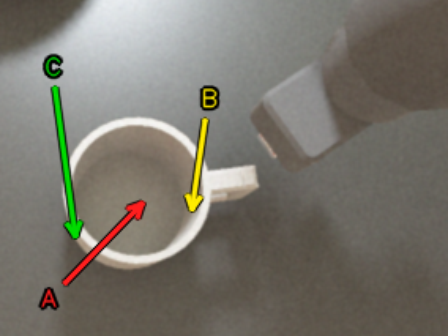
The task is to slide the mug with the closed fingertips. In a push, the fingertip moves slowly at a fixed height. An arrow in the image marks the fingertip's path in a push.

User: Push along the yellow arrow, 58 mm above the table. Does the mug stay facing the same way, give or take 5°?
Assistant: No
